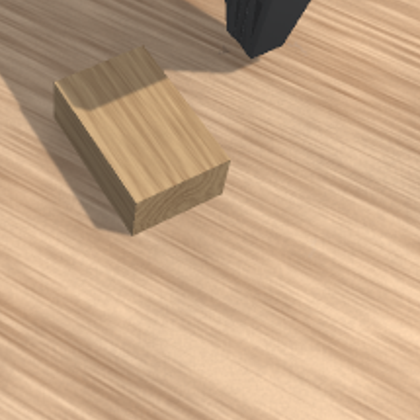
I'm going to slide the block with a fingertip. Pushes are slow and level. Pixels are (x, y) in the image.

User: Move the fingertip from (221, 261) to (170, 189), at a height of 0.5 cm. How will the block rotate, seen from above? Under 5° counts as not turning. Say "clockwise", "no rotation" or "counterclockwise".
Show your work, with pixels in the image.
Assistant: In the image, it goes mostly up.
The center of mass is at (137, 137). Projected to the push's height, it's at (137, 143).
The push's line passes through the center of mass.
Pushing up, through the center of mass, slides it with almost no turn.
Answer: no rotation
